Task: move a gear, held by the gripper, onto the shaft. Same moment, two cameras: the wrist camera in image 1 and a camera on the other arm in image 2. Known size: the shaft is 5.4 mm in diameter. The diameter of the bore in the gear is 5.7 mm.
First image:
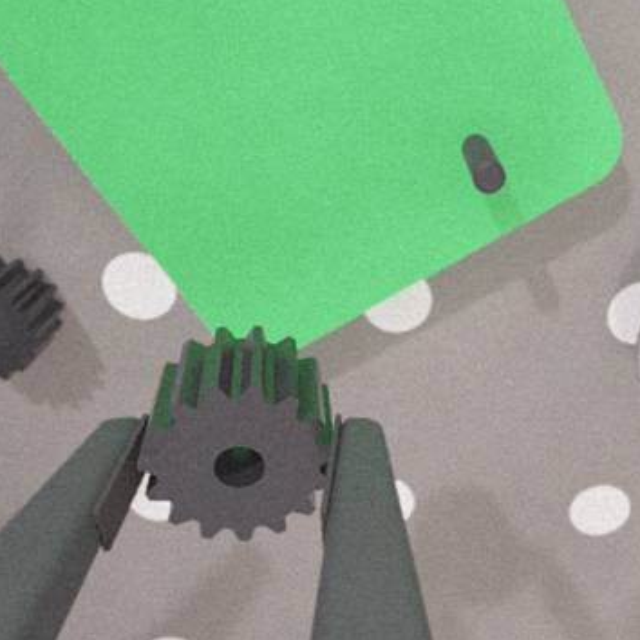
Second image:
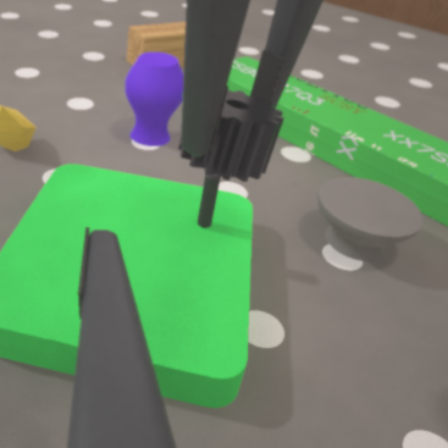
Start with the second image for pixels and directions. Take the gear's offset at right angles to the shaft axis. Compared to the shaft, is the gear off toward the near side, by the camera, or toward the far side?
Toward the near side, 40.6 mm.
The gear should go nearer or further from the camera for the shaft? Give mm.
Further, 40.6 mm.
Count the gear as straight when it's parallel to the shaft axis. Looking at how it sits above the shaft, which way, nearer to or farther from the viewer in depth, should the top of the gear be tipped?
Toward the viewer
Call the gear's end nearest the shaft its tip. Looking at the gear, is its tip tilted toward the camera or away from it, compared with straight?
toward
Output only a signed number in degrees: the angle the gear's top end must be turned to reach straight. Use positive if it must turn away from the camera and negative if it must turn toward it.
-6
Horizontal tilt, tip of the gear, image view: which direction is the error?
Left
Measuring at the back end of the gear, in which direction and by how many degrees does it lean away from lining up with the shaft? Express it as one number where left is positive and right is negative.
-5°
